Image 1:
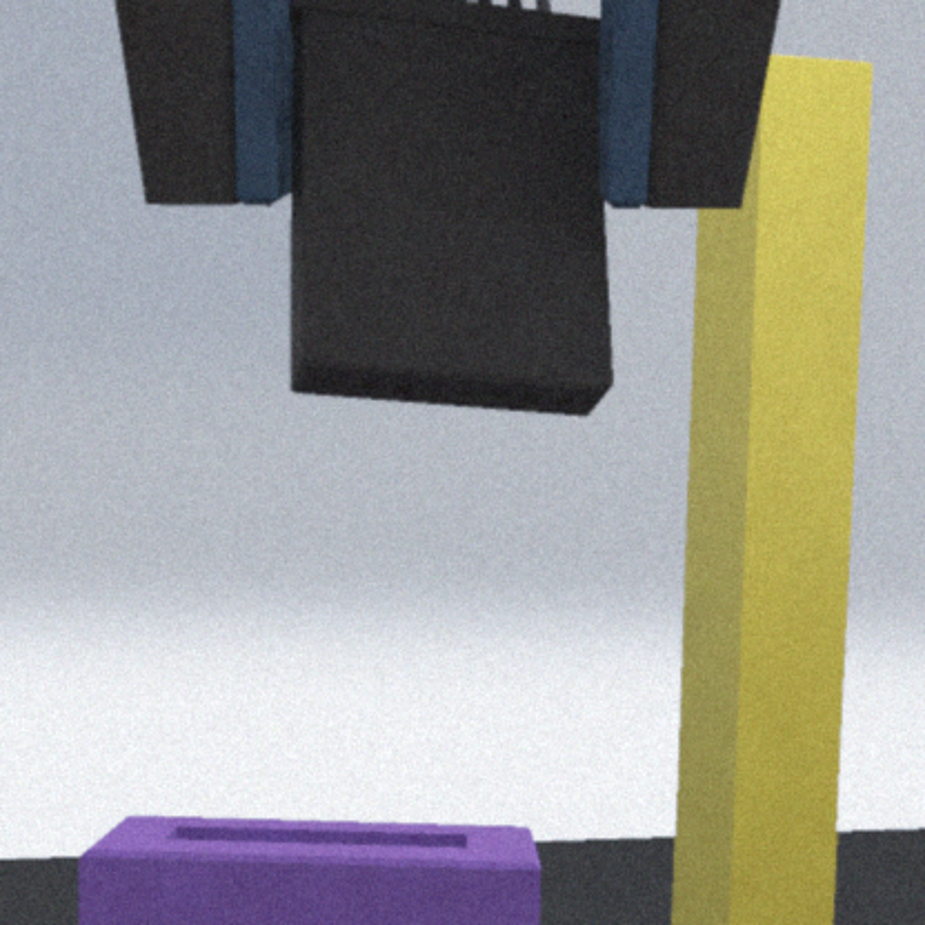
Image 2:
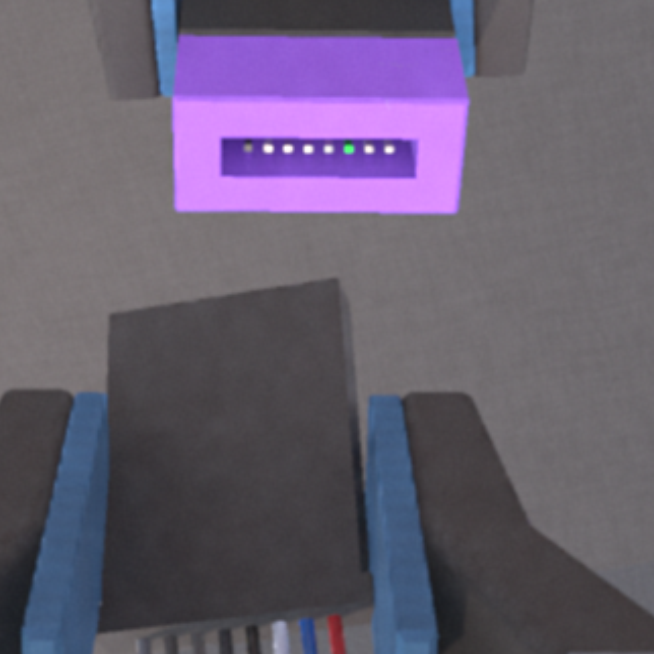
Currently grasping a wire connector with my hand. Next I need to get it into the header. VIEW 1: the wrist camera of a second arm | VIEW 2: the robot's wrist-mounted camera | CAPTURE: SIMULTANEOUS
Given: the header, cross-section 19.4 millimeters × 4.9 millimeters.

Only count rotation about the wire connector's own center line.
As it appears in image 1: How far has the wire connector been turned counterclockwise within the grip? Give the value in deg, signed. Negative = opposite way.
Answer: -15

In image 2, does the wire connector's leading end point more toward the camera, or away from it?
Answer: Away

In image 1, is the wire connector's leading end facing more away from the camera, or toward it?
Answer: Toward

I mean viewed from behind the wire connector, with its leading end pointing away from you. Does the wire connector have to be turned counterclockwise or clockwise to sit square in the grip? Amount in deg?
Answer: 15 degrees clockwise

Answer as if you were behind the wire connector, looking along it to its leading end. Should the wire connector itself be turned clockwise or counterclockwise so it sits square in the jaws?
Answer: Clockwise

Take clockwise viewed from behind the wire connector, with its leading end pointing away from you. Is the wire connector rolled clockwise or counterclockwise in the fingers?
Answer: Counterclockwise
